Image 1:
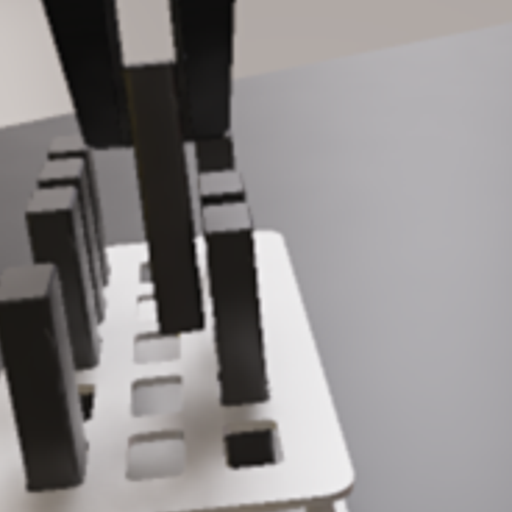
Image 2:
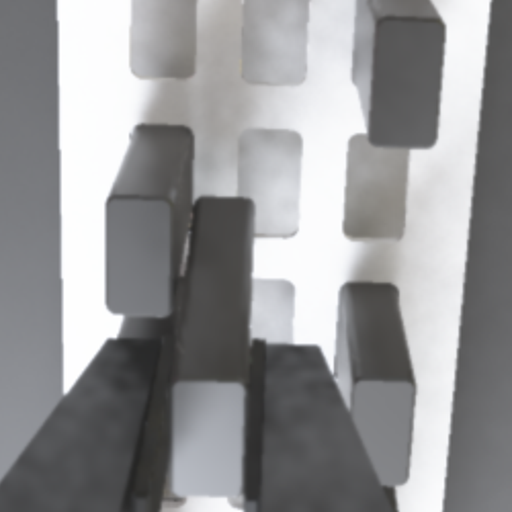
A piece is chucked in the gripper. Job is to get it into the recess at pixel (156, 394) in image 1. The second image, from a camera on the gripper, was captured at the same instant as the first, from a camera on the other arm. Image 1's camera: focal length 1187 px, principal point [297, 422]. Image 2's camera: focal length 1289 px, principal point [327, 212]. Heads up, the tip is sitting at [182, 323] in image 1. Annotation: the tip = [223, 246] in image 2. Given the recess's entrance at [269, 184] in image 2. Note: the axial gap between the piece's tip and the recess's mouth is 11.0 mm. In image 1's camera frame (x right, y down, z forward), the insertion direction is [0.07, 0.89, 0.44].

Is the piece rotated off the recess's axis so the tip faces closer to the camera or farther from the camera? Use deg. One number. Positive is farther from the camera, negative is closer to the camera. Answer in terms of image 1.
-7
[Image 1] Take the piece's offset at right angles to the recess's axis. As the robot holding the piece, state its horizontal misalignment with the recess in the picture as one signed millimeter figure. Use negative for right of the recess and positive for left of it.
-6.4 mm
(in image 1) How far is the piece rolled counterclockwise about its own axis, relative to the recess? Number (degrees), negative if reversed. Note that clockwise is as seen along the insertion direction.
0
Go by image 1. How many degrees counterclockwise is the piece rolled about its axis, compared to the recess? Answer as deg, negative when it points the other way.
0
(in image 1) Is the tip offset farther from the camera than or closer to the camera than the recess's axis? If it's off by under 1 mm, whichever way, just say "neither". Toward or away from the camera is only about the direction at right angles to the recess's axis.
farther
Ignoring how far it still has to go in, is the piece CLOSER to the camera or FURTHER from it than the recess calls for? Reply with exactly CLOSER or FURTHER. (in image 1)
FURTHER
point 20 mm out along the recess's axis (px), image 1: [142, 292]
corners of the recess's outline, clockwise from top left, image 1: [131, 378], [181, 373], [183, 412], [129, 418]
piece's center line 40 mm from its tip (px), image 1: [153, 100]
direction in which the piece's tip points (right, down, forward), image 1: [0.09, 0.94, 0.33]
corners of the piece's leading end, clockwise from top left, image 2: [197, 197], [252, 199], [249, 294], [196, 292]
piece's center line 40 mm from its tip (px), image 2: [210, 407]
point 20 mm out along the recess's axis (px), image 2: [267, 230]
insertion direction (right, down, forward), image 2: [-0.03, -0.33, 0.94]
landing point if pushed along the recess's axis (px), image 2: [227, 220]
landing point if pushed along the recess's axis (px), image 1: [189, 378]
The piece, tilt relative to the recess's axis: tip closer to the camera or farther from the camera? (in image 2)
closer
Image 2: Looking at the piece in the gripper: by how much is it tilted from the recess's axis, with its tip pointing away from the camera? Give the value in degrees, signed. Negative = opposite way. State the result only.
-7
